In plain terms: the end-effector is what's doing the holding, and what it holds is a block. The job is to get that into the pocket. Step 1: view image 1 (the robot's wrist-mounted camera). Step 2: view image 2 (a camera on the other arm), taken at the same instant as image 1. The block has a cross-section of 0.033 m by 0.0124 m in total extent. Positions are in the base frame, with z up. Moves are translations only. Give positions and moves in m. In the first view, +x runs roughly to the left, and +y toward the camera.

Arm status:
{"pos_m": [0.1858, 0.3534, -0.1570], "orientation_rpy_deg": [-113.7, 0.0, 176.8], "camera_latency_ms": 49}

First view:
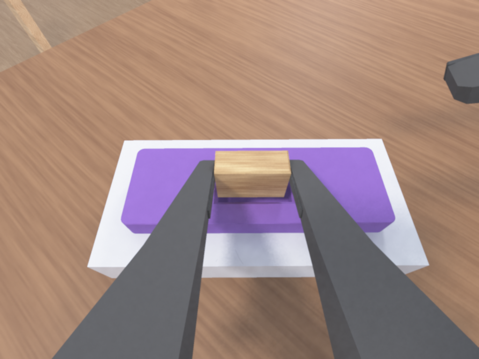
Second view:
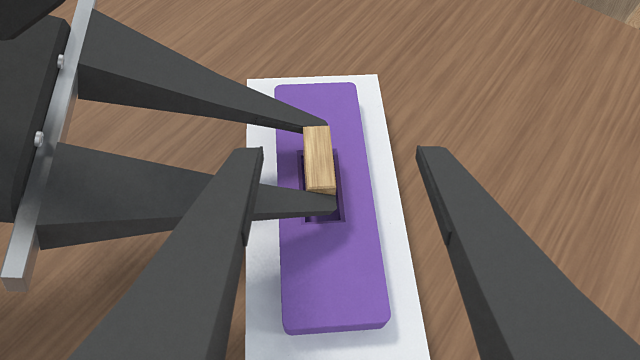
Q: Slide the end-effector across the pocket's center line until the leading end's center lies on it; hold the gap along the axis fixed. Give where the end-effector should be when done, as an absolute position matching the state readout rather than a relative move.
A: [0.1836, 0.3526, -0.1570]
